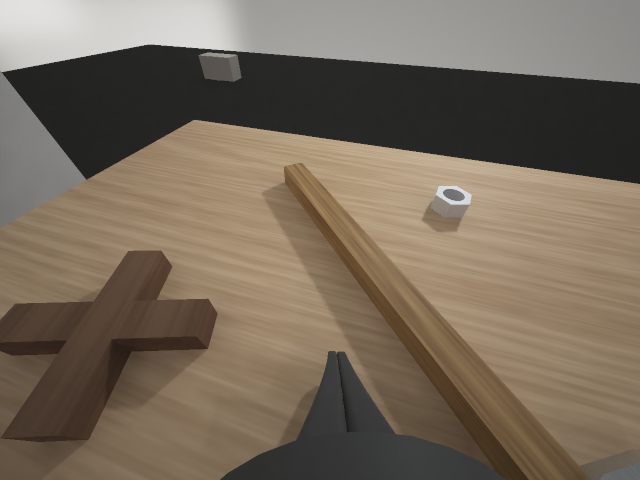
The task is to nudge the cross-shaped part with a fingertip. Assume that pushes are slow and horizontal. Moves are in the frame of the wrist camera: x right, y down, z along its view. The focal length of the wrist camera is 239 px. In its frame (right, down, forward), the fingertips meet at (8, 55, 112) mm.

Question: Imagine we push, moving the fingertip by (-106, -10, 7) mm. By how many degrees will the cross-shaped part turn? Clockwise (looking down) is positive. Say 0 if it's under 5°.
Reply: 0

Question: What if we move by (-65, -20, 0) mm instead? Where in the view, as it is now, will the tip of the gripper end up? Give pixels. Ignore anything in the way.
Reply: (197, 316)

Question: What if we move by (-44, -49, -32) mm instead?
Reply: (213, 258)

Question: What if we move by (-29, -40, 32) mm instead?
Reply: (283, 265)
